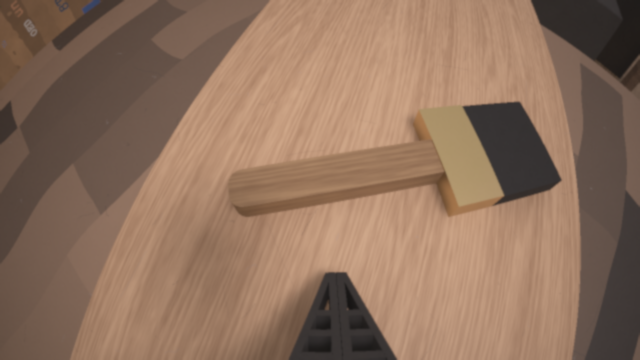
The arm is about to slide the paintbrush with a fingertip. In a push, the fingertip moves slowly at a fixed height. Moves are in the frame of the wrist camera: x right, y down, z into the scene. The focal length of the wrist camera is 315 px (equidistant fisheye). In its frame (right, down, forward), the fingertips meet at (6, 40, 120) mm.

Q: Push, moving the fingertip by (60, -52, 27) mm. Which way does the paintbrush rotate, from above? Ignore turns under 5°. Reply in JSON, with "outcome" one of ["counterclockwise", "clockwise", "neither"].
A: {"outcome": "neither"}

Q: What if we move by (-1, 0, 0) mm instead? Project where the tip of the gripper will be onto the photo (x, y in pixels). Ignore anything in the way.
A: (332, 281)
